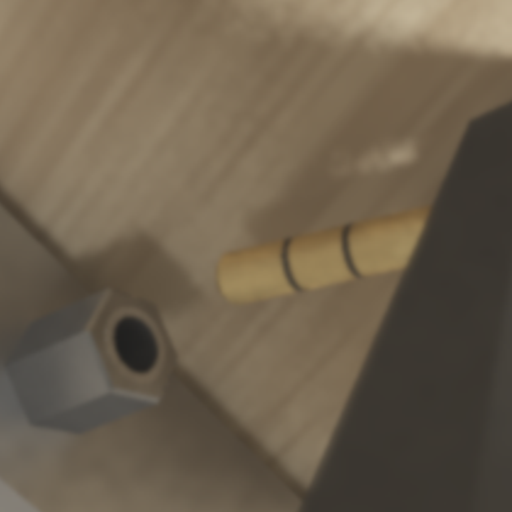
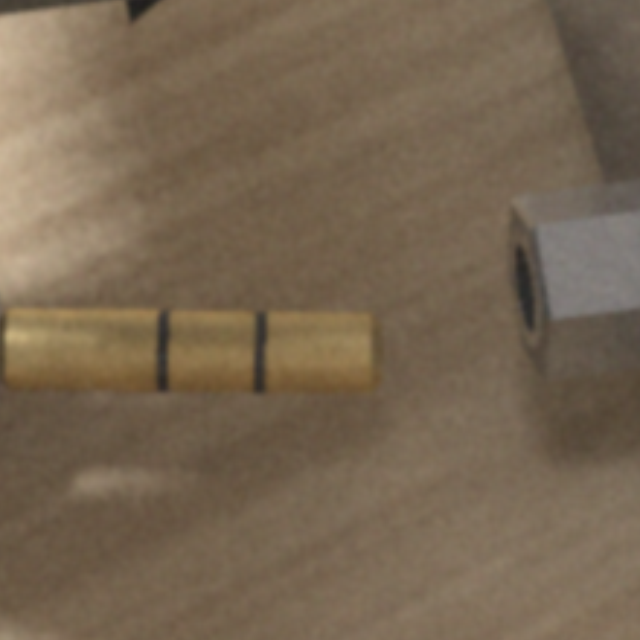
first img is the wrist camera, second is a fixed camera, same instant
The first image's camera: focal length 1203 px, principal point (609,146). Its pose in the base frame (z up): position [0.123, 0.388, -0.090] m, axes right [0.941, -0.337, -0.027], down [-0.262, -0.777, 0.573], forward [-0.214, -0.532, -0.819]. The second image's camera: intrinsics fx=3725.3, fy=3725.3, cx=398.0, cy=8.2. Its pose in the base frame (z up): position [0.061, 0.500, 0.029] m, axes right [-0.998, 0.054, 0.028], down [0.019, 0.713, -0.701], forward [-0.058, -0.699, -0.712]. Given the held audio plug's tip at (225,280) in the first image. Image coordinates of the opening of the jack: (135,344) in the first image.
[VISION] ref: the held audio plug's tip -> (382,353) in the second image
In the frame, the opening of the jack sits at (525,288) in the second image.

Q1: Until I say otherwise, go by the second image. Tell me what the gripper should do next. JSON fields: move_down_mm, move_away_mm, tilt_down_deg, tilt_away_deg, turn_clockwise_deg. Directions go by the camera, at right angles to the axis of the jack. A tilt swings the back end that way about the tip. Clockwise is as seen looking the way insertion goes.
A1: {"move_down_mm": -3.5, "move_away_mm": -4.5, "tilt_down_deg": 8, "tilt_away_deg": -7, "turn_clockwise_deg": 0}
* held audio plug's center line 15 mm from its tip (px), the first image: (341,253)
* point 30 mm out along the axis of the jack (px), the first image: (346,255)
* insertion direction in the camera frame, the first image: [-0.88, 0.37, 0.29]
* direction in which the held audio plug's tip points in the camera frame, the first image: [-0.96, 0.23, 0.19]
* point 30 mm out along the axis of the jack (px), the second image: (141,340)
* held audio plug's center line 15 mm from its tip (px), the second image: (190,351)
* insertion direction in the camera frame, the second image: [0.98, -0.12, 0.16]
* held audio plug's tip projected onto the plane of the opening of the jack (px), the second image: (521,334)
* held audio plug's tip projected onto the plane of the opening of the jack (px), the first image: (152,311)
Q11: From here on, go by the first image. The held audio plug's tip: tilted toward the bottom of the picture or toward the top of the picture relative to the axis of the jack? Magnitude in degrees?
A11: 9 degrees up
